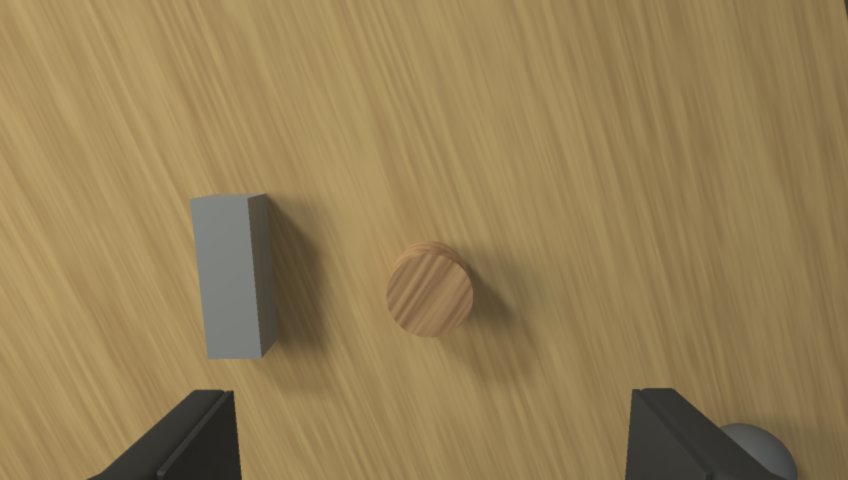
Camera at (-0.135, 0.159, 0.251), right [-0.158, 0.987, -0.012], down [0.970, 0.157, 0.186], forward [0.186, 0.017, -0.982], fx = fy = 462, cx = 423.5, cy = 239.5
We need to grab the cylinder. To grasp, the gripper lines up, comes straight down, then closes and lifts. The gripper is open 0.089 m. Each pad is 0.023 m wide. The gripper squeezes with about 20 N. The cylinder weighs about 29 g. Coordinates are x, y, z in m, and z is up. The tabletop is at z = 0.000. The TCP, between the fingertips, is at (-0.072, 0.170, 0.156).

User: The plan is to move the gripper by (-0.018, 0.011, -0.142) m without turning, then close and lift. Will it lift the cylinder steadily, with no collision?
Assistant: No
